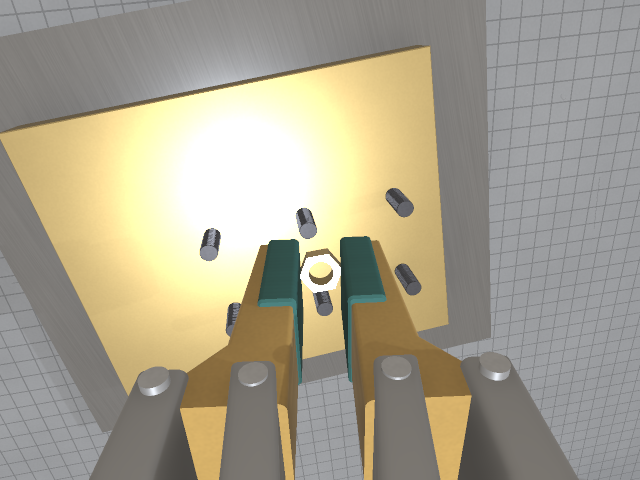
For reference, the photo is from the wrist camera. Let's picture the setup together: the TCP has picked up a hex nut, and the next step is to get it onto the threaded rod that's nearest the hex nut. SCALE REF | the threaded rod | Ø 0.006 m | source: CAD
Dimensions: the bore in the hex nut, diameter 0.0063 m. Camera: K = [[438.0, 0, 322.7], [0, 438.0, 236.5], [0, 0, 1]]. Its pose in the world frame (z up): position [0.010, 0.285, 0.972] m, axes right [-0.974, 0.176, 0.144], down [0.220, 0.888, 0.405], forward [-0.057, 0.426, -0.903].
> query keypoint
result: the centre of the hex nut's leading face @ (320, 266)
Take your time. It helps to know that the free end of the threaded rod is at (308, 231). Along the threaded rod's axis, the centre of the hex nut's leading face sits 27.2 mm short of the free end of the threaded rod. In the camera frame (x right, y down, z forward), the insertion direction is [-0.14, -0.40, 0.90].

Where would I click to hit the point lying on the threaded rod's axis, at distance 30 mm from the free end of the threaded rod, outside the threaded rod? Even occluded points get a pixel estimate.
(321, 276)

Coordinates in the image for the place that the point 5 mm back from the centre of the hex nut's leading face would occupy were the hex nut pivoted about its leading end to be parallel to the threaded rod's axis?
(322, 275)

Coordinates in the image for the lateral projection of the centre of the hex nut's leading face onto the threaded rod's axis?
(320, 271)

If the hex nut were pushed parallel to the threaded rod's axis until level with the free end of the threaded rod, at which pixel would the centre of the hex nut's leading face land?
(308, 227)

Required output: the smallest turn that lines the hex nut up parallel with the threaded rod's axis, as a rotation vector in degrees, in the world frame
[-9, -4, 0]

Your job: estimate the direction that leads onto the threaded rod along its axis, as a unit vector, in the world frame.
[0.00, 0.00, -1.00]

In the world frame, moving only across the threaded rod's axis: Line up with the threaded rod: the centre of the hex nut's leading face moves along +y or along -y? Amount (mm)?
1.4 mm +y

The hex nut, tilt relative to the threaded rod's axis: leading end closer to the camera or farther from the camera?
farther

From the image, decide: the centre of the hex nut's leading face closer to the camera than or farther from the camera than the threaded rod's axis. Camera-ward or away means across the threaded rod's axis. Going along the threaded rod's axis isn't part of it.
closer

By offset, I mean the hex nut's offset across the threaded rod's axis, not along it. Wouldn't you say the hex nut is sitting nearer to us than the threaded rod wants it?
Yes
